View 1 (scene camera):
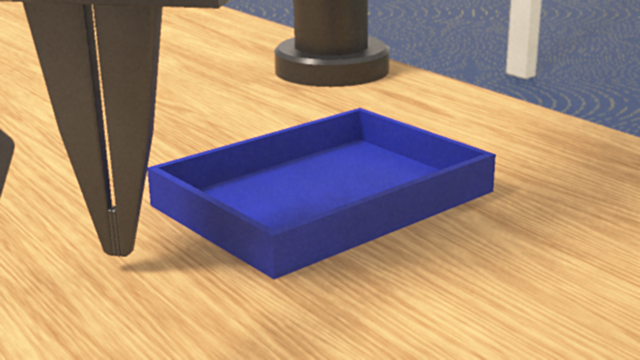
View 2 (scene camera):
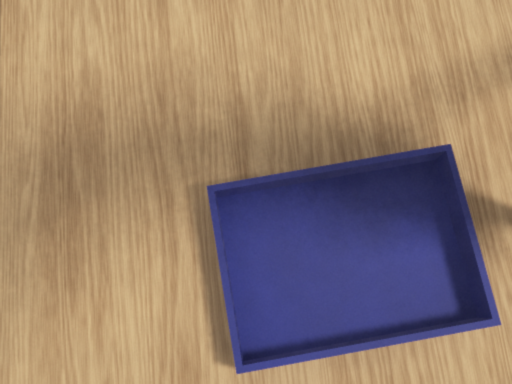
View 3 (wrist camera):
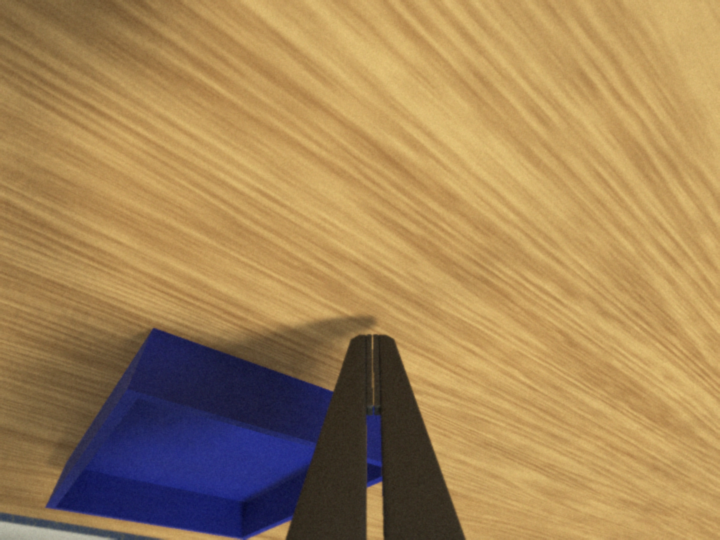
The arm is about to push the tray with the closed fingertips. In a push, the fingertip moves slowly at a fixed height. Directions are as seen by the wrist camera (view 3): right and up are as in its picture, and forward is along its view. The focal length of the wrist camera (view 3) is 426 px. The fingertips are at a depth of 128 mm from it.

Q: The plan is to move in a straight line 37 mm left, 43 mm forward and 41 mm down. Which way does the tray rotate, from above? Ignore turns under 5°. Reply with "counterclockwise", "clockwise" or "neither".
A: neither

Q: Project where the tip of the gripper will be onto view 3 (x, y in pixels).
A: (276, 423)
